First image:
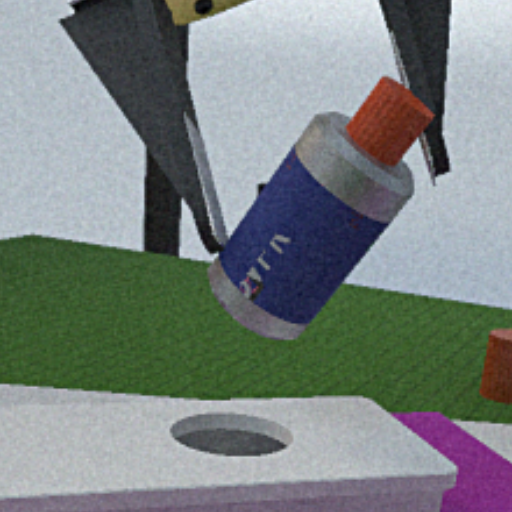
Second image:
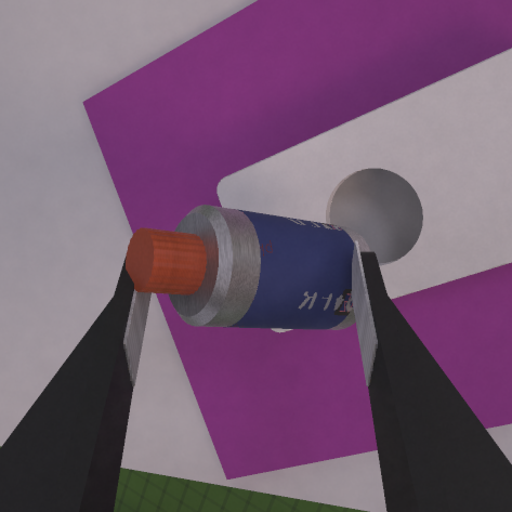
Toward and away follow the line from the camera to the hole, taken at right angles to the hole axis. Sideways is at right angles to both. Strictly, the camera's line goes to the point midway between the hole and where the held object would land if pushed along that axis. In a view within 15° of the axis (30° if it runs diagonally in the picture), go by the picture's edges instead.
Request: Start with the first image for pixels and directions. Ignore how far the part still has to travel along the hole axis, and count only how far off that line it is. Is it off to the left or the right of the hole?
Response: right

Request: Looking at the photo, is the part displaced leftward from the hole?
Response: No

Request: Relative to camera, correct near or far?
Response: Near

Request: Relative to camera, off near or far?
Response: Far

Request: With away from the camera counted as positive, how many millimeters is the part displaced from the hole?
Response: 12.6 mm

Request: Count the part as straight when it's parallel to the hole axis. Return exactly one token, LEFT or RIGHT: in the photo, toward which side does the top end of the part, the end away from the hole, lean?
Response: RIGHT

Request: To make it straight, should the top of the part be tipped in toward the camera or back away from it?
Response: It should be tipped 16 degrees back away from the camera.

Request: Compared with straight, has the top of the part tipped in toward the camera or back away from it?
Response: It has tipped 16 degrees in toward the camera.
